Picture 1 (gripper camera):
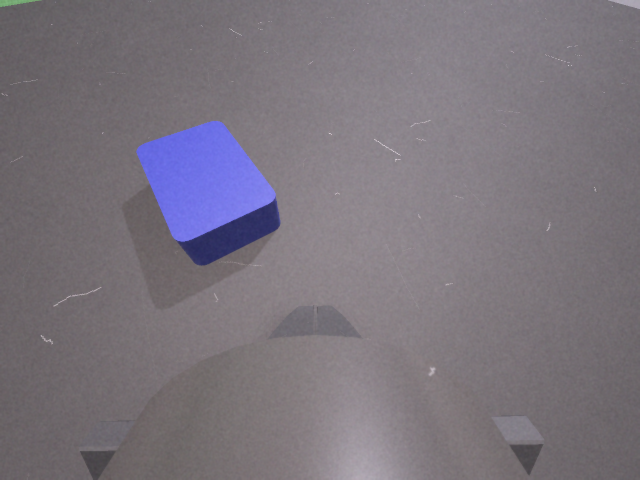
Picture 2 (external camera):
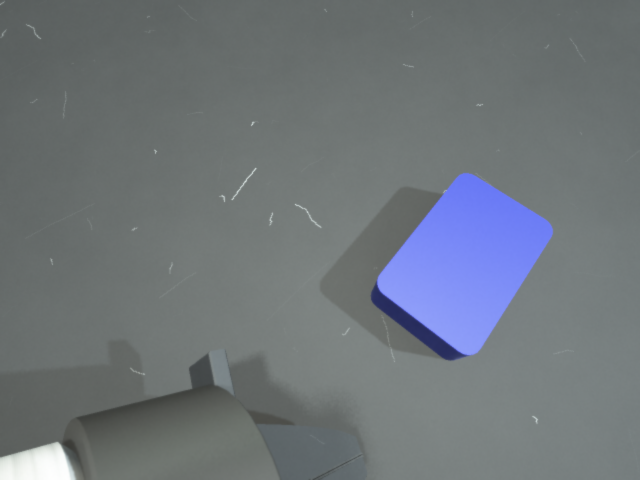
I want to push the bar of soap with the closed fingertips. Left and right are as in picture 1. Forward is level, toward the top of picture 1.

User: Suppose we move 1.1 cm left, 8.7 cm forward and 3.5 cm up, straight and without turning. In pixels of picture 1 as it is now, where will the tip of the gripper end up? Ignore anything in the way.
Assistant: (293, 110)

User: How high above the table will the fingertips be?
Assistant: 5.0 cm

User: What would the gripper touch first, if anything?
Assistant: Nothing

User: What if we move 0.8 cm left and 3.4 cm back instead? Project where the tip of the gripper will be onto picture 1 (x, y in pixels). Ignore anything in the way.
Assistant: (288, 432)

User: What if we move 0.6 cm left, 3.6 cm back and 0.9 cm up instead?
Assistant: (293, 441)

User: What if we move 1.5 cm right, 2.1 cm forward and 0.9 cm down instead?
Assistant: (348, 284)
